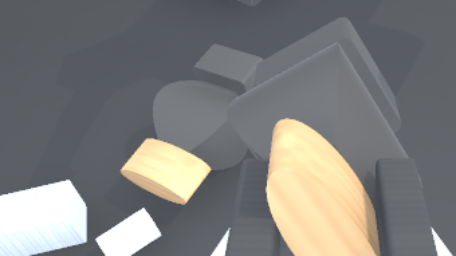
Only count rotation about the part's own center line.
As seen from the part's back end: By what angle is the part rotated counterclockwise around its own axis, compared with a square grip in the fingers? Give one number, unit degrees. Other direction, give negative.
30.3
